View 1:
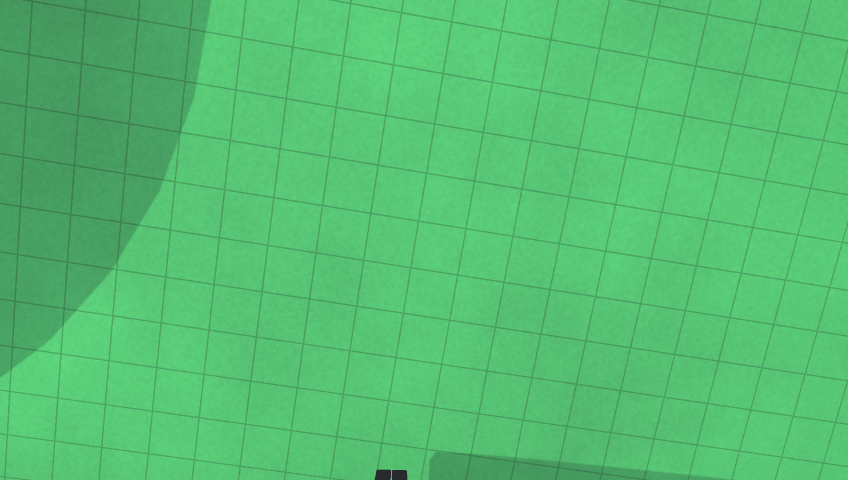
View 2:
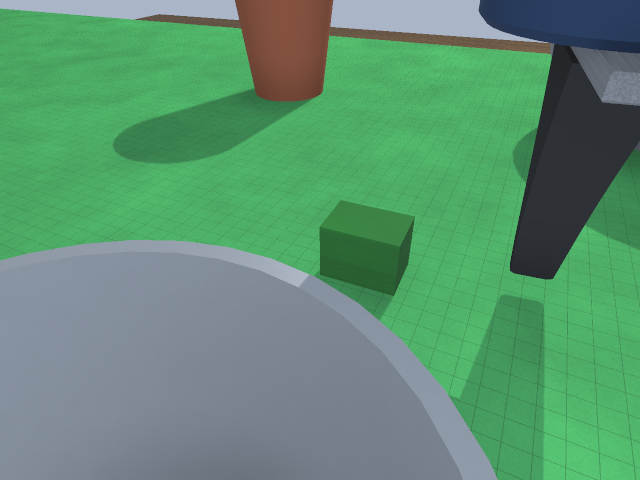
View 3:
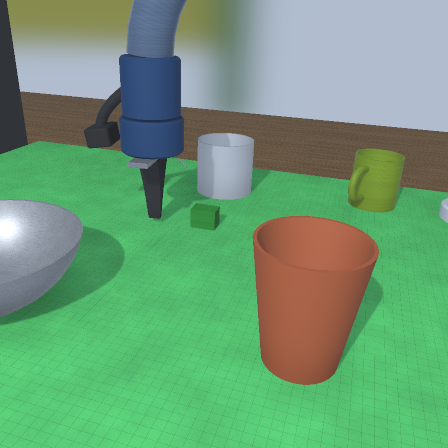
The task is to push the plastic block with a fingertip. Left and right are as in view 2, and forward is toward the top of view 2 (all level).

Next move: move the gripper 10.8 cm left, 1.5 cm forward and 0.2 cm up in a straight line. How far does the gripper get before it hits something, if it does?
About 4.2 cm
